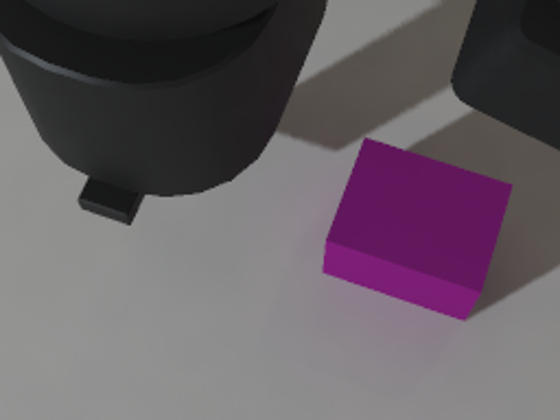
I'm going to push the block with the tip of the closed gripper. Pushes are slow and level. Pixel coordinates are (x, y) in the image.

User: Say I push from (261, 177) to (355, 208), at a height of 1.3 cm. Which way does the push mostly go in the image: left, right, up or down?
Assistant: right

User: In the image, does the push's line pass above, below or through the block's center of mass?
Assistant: Through it

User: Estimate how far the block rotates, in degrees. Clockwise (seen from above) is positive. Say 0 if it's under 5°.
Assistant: 0
